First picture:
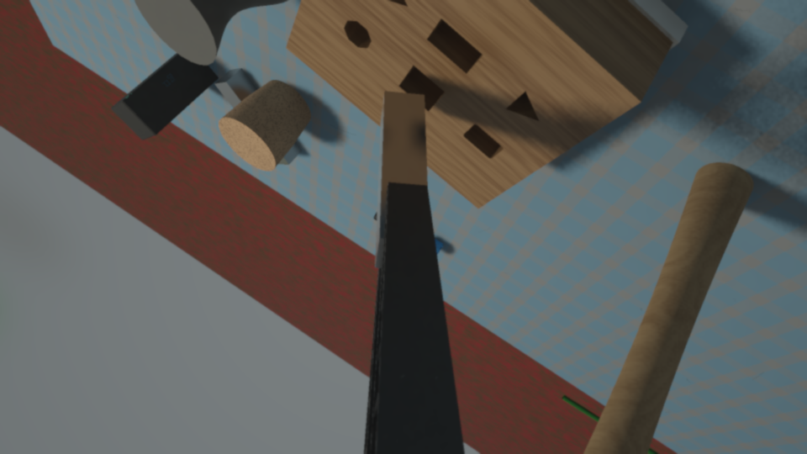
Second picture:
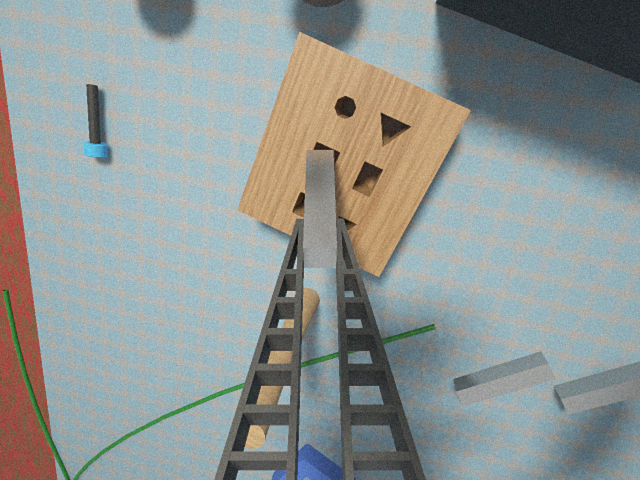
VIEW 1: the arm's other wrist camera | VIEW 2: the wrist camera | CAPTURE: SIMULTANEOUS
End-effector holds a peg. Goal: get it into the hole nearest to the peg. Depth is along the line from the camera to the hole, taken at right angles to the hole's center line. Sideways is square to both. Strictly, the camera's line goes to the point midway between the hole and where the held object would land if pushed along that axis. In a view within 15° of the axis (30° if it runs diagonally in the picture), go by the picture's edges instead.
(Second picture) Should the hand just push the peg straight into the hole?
No. Tilt the peg's rear end 9 degrees to the left and 31 degrees toward the top of the picture, pivoting on its tip. Twist it 20 degrees clockwise, as seen from its rear end. Move the peg 0.7 mm toward the bottom of the picture. Then guide it straight in.
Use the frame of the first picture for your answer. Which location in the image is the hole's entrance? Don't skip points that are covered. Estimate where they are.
(421, 89)
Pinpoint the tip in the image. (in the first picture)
(402, 108)
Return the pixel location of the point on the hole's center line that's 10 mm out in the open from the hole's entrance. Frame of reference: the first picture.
(404, 109)
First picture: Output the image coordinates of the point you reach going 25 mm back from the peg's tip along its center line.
(401, 168)
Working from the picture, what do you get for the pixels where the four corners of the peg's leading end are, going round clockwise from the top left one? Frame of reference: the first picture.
(384, 90), (424, 94), (418, 125), (380, 122)
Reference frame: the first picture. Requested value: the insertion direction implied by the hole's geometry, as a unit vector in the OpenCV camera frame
[0.52, -0.72, 0.45]
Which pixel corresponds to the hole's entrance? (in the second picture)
(323, 159)
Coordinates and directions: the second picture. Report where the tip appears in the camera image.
(319, 160)
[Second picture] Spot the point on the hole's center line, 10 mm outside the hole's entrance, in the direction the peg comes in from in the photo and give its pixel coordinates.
(319, 162)
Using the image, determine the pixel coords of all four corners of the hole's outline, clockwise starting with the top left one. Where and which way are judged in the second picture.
(316, 141), (340, 152), (330, 176), (306, 165)
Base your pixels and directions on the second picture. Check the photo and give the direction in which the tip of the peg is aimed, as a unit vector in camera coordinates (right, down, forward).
[0.00, -0.77, 0.64]
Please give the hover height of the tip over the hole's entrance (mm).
10.1 mm
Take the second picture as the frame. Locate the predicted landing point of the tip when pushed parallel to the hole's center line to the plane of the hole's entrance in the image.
(323, 157)
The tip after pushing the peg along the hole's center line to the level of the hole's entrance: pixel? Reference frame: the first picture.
(419, 87)
